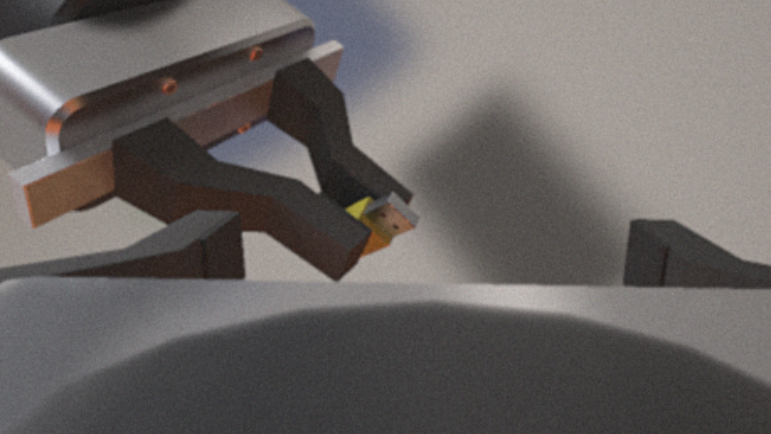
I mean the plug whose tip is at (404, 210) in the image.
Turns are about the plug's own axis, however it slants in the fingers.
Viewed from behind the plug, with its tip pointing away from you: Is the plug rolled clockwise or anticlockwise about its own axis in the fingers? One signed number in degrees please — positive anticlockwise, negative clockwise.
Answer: -17
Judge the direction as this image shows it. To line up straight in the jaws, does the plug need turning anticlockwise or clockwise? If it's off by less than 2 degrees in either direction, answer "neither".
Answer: Clockwise
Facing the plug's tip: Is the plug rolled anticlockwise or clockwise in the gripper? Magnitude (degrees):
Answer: 17 degrees anticlockwise
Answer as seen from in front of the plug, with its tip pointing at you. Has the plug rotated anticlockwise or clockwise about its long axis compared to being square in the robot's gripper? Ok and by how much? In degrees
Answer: 17 degrees anticlockwise
